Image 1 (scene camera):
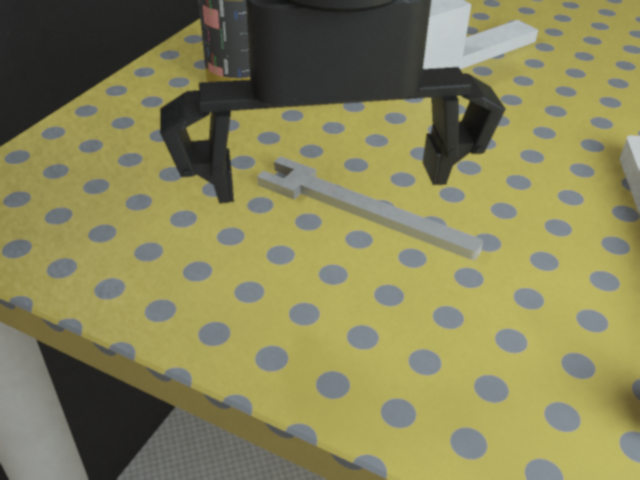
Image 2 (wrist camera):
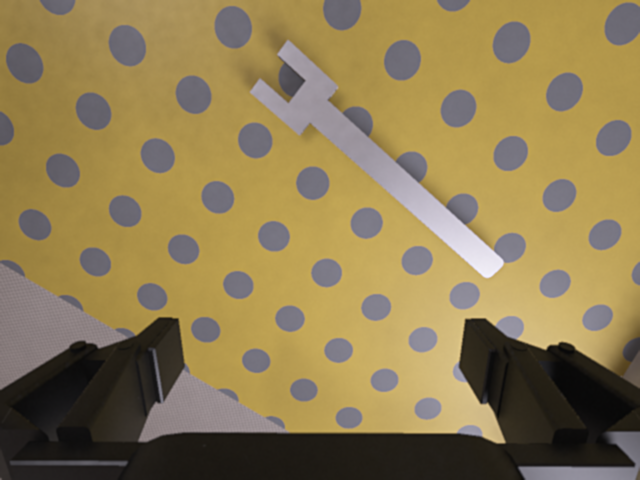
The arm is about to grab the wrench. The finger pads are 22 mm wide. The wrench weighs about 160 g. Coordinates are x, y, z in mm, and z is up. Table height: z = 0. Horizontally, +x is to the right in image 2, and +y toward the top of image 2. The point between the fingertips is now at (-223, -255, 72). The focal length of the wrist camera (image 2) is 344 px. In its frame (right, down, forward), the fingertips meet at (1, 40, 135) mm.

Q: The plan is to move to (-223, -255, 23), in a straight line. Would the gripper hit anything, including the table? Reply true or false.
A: false

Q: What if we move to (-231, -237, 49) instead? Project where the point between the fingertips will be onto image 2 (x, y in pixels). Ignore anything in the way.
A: (304, 277)

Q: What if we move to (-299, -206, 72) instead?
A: (106, 220)

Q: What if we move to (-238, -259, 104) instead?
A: (274, 414)

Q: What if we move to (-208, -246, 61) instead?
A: (359, 308)

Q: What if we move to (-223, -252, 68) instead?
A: (321, 332)

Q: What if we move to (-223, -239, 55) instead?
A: (321, 288)

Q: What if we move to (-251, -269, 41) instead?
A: (265, 332)
